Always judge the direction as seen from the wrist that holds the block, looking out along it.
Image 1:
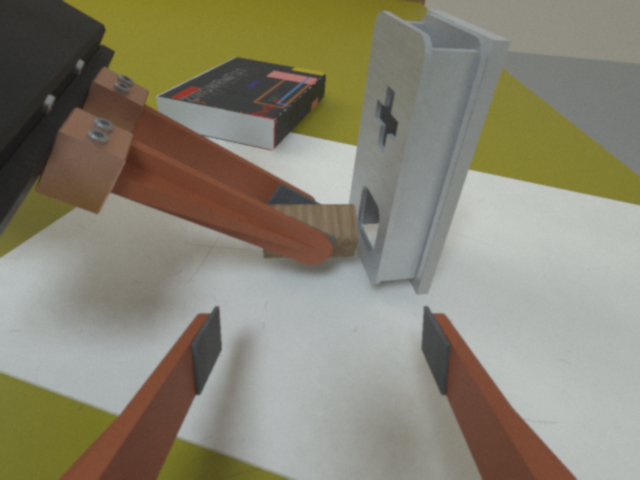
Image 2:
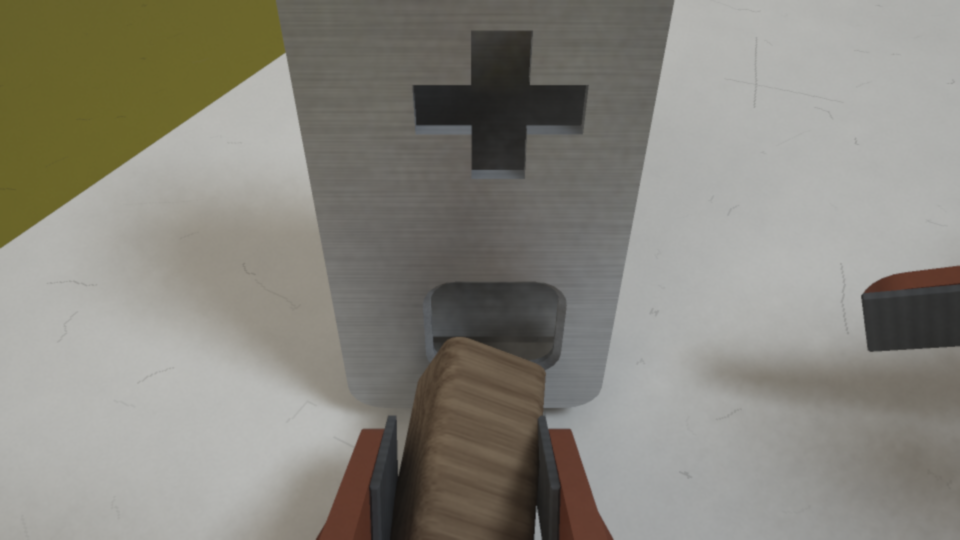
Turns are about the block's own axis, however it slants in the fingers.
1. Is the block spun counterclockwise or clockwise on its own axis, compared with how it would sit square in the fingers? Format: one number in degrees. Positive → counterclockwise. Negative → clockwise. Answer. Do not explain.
-24
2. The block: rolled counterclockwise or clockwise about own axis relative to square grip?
clockwise
